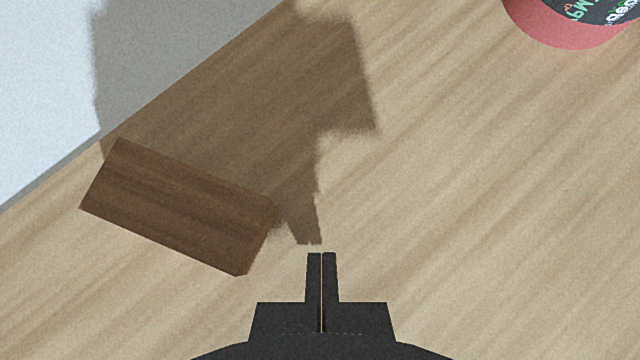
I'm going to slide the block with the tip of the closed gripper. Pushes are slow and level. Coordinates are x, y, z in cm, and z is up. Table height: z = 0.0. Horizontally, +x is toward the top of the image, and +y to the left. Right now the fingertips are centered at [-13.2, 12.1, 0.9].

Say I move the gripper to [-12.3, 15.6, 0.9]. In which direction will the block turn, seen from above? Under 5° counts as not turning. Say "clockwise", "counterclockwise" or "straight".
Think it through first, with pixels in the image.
The push goes from [321, 265] to [215, 237].
In the image, it goes mostly left.
The center of mass is at [187, 208].
The push's line passes below the center of mass.
Pushing left, below the center of mass, turns it clockwise.
Answer: clockwise

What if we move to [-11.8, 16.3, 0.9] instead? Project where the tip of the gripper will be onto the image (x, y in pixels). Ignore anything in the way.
[195, 222]

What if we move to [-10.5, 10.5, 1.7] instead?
[372, 179]
